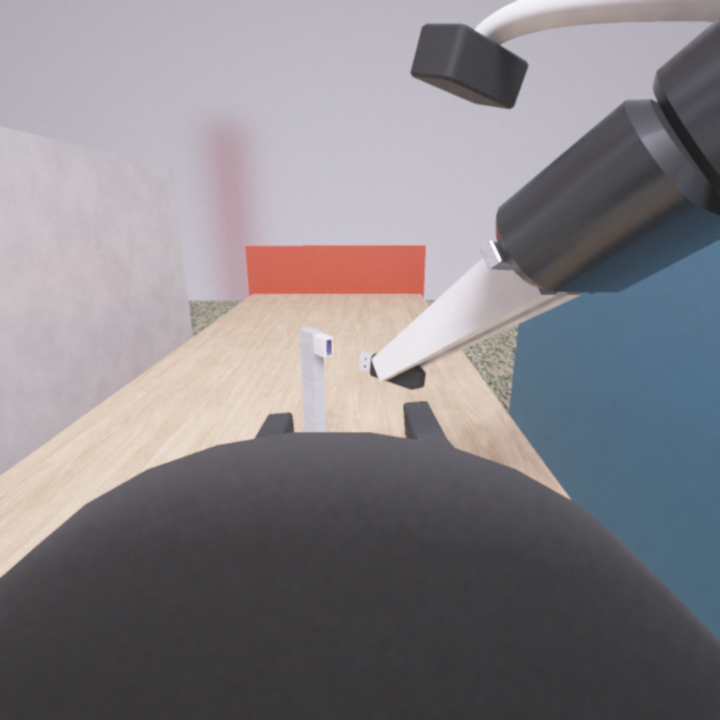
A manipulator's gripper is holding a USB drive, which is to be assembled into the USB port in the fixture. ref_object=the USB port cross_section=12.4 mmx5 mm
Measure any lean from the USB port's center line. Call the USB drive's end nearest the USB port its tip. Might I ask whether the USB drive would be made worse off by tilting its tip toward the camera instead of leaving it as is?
Yes
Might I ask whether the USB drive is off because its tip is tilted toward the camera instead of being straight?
Yes
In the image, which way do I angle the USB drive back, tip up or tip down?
Tip up
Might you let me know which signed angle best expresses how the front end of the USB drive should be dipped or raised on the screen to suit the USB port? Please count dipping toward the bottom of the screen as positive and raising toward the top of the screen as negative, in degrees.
-2°
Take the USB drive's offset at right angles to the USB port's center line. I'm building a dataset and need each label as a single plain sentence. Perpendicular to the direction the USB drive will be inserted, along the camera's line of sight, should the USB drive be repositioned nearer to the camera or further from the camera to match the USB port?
It should be repositioned further from the camera.
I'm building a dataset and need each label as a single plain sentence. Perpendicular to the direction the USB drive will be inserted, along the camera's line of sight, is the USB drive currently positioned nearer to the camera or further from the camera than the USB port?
It is positioned nearer to the camera.
